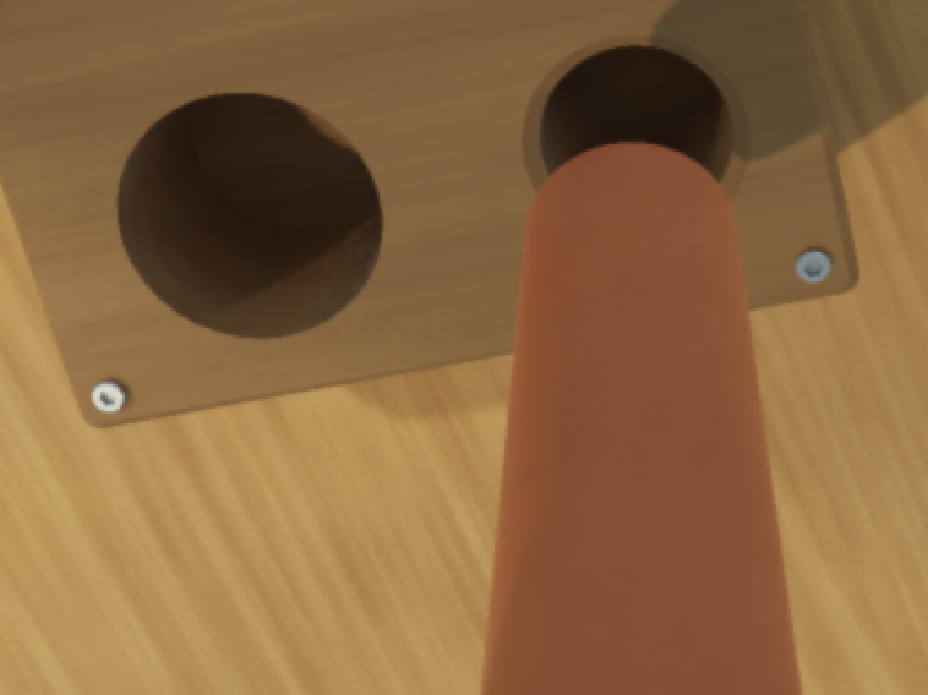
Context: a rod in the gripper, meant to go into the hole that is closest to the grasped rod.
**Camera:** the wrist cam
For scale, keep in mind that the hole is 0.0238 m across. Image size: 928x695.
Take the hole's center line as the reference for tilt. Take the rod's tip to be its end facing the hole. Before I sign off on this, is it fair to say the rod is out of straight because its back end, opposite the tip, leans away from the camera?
Yes

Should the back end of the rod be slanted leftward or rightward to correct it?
It should be slanted leftward.

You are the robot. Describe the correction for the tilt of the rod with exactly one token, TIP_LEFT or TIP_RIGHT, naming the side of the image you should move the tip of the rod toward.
TIP_RIGHT

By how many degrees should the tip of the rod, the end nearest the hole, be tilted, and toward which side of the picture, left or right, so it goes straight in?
2° to the right
